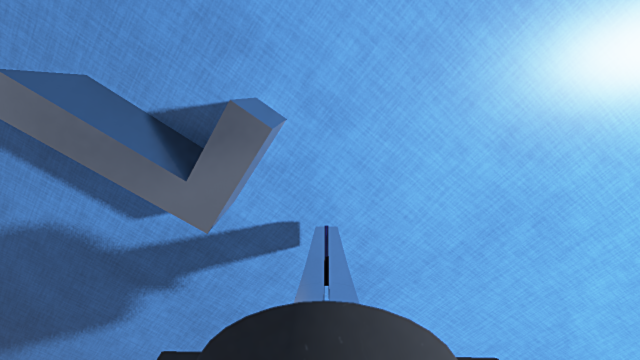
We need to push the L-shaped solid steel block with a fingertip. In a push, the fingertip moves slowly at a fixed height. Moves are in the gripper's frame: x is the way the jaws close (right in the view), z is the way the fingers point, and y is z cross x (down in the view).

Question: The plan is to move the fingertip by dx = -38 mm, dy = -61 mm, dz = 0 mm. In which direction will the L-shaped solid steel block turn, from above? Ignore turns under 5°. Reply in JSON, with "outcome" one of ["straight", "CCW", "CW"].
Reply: {"outcome": "CCW"}
